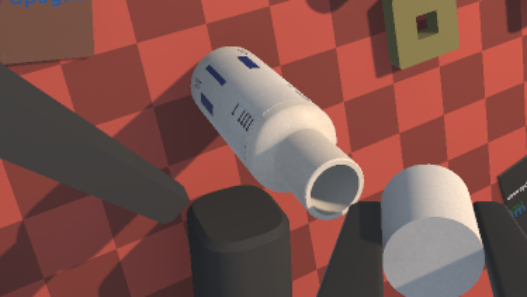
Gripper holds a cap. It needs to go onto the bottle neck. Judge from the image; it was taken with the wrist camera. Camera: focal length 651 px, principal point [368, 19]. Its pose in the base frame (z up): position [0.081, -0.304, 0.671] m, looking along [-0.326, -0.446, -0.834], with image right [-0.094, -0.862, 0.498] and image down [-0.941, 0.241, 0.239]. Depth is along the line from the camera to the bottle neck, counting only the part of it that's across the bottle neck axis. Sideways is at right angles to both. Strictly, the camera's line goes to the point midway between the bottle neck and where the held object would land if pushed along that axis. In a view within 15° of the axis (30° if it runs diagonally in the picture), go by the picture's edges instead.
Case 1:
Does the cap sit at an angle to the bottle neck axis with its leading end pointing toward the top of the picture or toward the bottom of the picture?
up
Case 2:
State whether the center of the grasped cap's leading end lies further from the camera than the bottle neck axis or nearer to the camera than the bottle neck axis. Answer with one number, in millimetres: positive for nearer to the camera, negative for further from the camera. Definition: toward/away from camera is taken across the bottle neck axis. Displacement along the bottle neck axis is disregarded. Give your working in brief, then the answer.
Leading end at [425, 203], bottle neck at [335, 190]
Gap along the axis ≈ 14.9 mm
Pushed straight on, it lands at [389, 173]
Its miss has a component of 31.0 px further from the camera
Scale that way ≈ 3.25 px/mm
Offset = 31.0 / 3.25 = 9.5 mm
Answer: -9.5
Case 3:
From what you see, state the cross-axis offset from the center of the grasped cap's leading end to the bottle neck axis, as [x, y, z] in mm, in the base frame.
[1.5, 14.7, 0.0]
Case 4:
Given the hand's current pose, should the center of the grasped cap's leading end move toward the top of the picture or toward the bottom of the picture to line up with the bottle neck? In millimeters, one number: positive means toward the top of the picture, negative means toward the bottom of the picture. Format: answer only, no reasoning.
-11.3
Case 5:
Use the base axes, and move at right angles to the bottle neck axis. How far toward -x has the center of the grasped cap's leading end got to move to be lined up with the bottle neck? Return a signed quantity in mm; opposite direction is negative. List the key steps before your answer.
Move toward the bottom of the picture ≈ 11.3 mm, along [-0.56, 0.83, 0.00]
Move further from the camera ≈ -9.5 mm, along [-0.83, -0.56, 0.00]
x: 11.3 × -0.56 + -9.5 × -0.83 = 1.6 mm
Answer: -1.6
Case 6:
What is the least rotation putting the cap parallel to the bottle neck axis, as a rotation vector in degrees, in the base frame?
[30, -1, 0]
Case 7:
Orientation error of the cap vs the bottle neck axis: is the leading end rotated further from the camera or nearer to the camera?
further
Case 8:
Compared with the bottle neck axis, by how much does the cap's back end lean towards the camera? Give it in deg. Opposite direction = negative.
19
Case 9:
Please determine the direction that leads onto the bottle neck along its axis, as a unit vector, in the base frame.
[0.00, 0.00, -1.00]
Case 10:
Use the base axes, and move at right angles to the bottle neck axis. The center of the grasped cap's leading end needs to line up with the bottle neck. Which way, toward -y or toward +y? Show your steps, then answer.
Move toward the bottom of the picture ≈ 11.3 mm, along [-0.56, 0.83, 0.00]
Move further from the camera ≈ -9.5 mm, along [-0.83, -0.56, 0.00]
y: 11.3 × 0.83 + -9.5 × -0.56 = 14.7 mm
Answer: +y
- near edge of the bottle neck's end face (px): [315, 172]
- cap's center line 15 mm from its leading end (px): [431, 246]
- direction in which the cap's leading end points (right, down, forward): [0.00, -0.31, 0.95]
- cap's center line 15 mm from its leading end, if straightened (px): [467, 238]
